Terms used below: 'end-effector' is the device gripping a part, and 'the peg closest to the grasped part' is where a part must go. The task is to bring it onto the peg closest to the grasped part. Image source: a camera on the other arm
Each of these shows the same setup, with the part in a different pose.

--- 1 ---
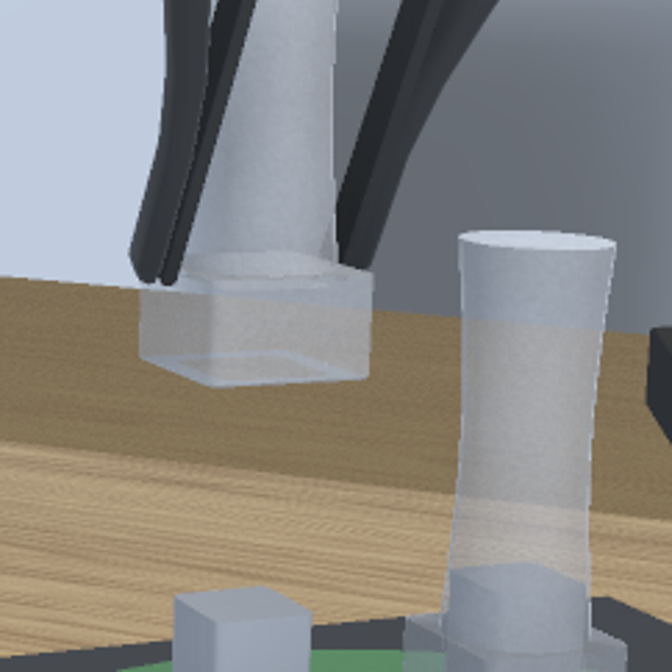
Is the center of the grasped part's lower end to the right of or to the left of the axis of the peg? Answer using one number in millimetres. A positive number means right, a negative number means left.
0
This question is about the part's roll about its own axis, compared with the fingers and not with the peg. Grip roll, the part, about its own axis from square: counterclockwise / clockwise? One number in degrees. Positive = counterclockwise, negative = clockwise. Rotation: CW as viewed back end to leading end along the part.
0
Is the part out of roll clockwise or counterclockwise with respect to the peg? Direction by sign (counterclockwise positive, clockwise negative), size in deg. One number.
0
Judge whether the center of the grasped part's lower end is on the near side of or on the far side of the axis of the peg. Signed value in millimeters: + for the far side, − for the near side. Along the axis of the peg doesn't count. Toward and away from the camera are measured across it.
0
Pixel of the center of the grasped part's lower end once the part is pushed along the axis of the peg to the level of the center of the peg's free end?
x=242, y=604
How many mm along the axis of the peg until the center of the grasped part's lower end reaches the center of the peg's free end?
30 mm

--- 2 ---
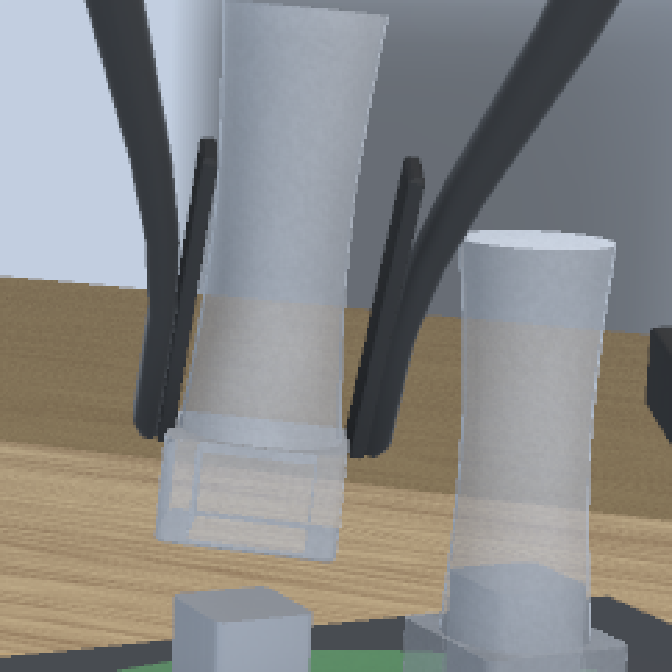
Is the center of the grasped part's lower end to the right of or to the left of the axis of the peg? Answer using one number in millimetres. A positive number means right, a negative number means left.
0
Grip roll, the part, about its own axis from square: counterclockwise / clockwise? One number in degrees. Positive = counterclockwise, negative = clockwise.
-10
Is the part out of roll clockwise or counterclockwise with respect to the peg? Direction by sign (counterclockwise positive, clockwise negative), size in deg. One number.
-31
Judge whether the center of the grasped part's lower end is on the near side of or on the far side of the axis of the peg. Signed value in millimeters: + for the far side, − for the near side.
-2
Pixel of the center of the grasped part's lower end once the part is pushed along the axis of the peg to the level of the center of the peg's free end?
x=246, y=607
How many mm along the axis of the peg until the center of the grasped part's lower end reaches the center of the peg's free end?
9 mm

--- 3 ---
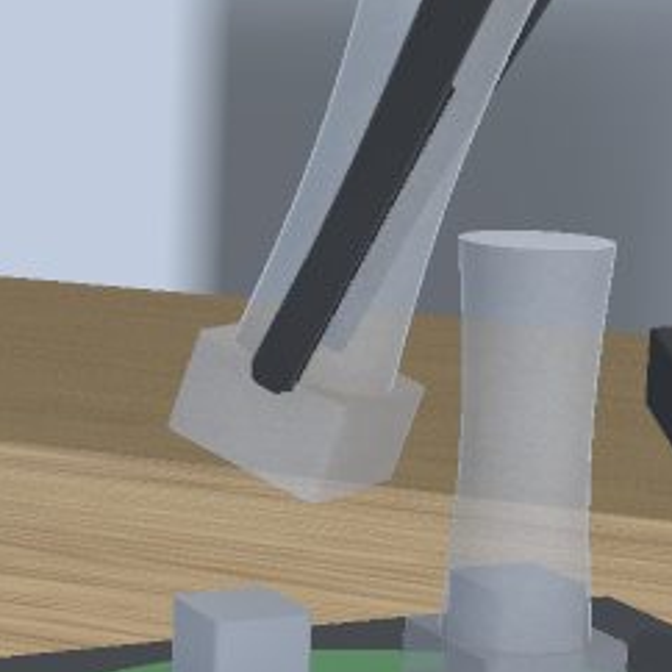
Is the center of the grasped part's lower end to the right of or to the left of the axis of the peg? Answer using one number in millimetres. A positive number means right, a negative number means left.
4
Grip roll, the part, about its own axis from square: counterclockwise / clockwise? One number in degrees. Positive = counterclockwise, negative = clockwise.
-13
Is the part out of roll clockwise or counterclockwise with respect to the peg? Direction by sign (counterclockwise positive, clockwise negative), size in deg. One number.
33
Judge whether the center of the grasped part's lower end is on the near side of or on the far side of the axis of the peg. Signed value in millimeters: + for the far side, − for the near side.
-2
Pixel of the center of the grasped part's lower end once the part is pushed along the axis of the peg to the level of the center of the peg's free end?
x=273, y=610
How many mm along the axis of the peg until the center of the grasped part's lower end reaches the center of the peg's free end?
20 mm

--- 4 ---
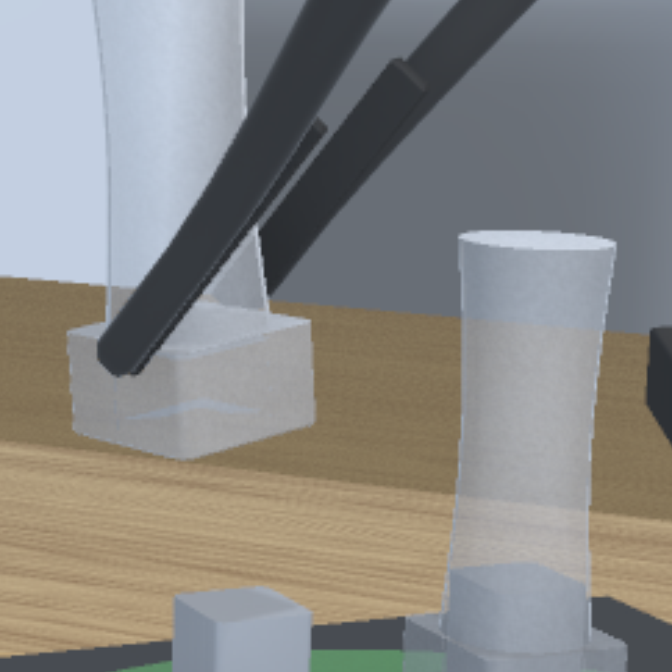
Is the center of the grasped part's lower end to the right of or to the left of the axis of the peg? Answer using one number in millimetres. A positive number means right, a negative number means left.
-7
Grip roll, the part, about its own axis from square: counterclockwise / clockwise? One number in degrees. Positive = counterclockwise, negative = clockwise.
-17
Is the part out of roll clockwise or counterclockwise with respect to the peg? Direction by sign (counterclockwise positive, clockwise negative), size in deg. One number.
15
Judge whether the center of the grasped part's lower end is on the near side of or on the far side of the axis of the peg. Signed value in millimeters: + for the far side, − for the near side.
-3
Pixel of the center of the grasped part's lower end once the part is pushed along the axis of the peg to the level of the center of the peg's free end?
x=188, y=609
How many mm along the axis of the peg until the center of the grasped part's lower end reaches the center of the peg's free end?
23 mm

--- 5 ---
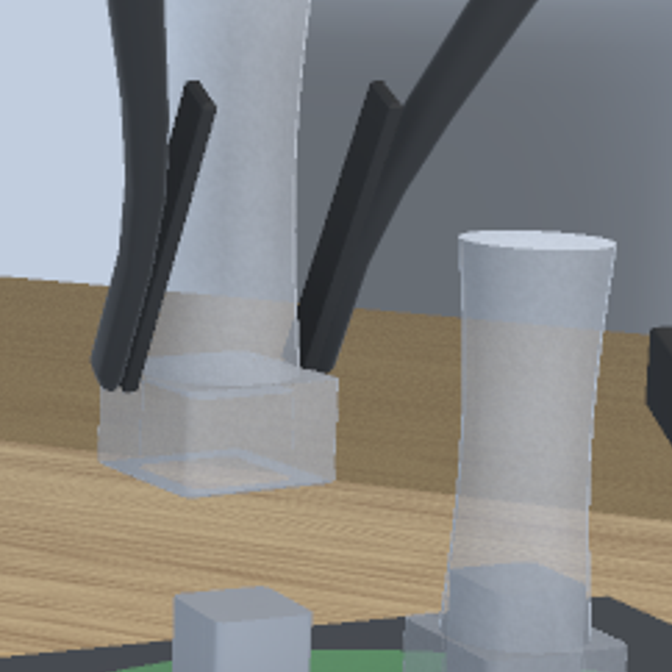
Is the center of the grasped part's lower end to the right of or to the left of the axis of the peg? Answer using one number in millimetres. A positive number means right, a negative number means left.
-4
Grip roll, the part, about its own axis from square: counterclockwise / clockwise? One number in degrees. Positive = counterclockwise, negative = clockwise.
7
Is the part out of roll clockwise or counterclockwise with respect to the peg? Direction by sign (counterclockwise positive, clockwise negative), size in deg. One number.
7
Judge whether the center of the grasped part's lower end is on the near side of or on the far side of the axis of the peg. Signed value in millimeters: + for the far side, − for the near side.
-2
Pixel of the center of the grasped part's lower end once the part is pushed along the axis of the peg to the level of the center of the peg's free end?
x=209, y=607
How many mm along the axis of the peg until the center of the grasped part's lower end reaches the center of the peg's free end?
17 mm

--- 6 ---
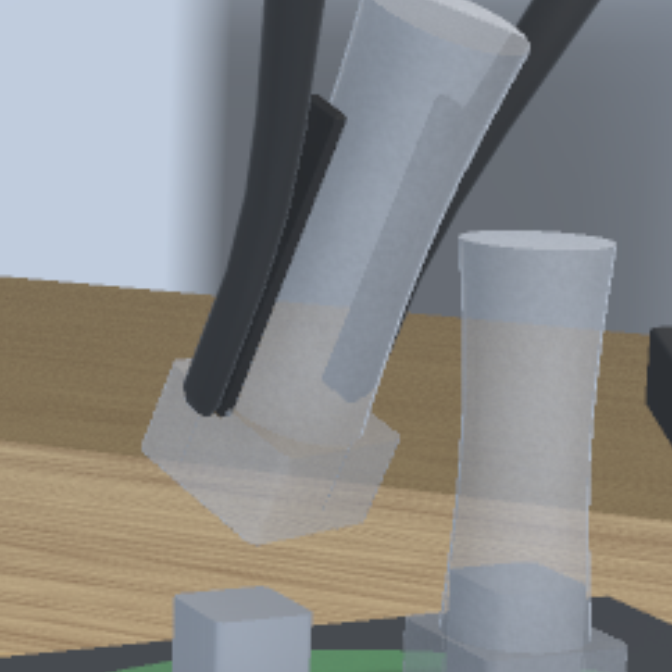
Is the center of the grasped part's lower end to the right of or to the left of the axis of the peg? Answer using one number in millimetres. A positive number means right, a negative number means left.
1
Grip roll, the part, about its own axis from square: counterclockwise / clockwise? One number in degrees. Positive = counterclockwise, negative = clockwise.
4
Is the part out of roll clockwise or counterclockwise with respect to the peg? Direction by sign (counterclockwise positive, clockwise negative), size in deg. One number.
21
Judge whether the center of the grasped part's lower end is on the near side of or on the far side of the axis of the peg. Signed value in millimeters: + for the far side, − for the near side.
2
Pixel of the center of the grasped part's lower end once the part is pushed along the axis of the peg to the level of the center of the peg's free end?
x=247, y=598
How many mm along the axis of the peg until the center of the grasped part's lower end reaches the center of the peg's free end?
15 mm

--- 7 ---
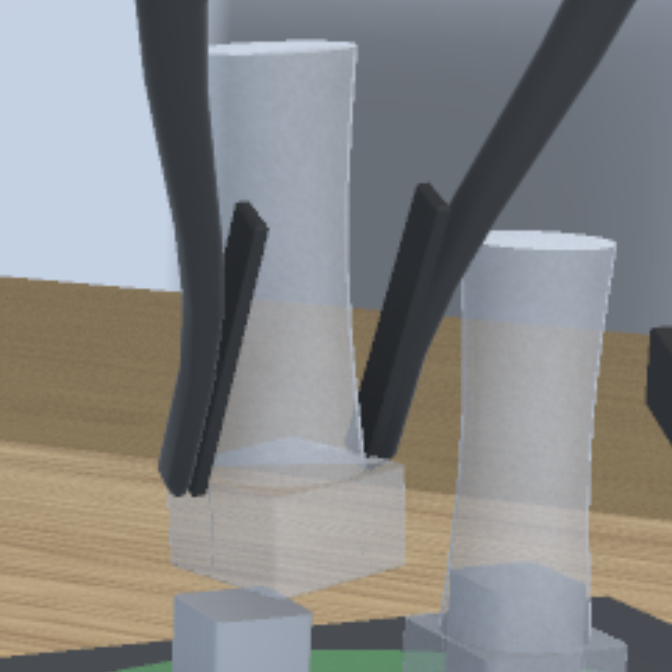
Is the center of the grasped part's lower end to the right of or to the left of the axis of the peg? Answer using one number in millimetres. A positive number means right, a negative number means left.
5
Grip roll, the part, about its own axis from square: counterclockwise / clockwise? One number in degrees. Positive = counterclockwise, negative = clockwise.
14
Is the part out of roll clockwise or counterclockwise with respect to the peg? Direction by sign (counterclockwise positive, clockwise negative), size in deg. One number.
14
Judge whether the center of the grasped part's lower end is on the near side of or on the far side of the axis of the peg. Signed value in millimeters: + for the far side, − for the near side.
3
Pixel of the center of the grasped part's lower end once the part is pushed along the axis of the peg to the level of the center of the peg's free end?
x=286, y=599
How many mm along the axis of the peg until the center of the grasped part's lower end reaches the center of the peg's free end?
5 mm

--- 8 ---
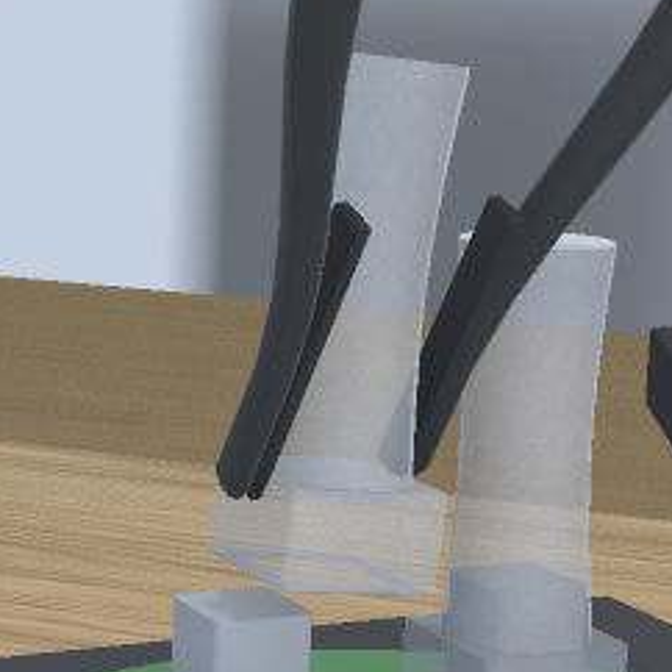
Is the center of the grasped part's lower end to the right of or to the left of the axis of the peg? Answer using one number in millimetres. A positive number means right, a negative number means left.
9
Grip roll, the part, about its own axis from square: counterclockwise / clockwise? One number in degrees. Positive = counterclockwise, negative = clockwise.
-9
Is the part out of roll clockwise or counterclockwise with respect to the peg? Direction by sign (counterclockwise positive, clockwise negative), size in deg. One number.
0
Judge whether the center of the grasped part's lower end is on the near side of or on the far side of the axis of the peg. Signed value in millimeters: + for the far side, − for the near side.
3
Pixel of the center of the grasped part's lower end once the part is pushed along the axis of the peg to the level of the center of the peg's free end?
x=317, y=600
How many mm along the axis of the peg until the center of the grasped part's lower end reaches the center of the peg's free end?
4 mm
